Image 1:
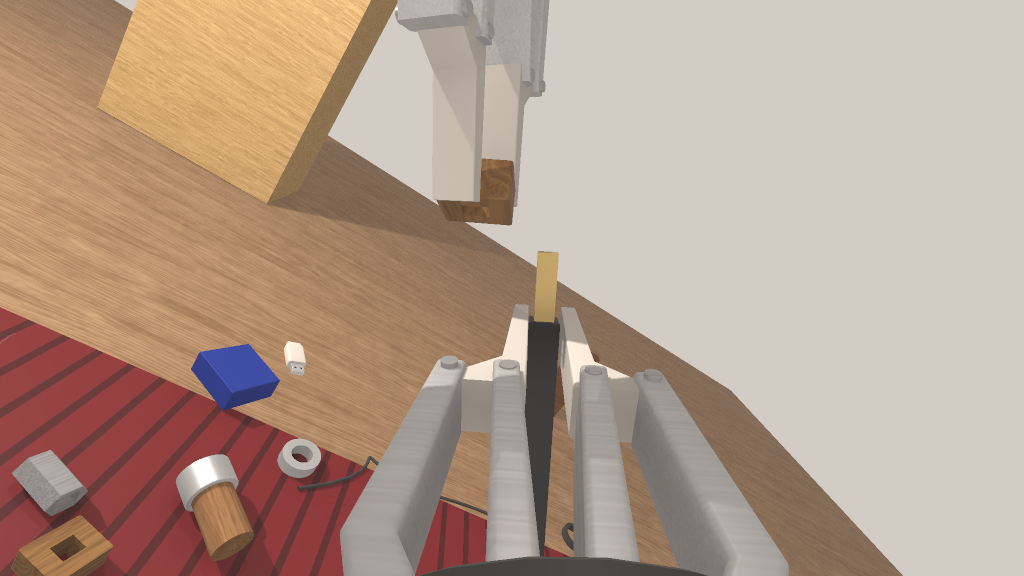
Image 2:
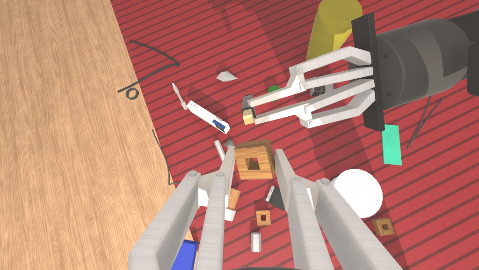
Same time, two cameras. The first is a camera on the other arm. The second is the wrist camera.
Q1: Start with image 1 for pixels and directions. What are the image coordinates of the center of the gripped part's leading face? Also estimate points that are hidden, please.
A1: (475, 211)
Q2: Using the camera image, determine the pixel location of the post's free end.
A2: (548, 252)
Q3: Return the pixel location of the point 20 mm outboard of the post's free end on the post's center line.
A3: (551, 197)
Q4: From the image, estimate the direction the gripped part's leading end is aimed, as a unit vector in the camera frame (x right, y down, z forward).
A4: [-0.09, 0.97, -0.21]
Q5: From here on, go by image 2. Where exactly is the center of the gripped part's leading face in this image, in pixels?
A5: (258, 155)
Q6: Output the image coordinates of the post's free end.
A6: (248, 119)
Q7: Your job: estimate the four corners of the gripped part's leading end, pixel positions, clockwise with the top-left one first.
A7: (239, 142), (270, 138), (277, 169), (247, 170)
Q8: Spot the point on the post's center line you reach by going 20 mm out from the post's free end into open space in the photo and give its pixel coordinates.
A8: (248, 126)
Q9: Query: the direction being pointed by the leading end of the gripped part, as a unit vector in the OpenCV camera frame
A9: [0.38, -0.32, 0.87]
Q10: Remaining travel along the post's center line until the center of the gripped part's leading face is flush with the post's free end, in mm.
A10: 13.5 mm
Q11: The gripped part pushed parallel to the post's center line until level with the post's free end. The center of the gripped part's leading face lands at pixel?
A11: (257, 149)
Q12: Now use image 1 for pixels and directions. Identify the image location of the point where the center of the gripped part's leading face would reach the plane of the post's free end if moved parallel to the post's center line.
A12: (473, 248)
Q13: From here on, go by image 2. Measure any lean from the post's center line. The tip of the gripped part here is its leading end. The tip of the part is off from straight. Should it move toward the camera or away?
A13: away
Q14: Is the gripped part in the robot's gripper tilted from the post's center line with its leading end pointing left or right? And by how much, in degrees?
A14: Right, 20°
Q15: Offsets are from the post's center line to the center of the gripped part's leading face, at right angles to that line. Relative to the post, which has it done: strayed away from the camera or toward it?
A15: away
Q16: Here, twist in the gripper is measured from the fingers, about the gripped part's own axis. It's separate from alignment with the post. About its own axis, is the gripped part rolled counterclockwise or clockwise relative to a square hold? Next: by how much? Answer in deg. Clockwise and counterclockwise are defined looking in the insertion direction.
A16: Counterclockwise, 18°
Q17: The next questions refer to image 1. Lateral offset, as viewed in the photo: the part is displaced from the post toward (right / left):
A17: Left
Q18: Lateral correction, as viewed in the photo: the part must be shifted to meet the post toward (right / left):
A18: Right
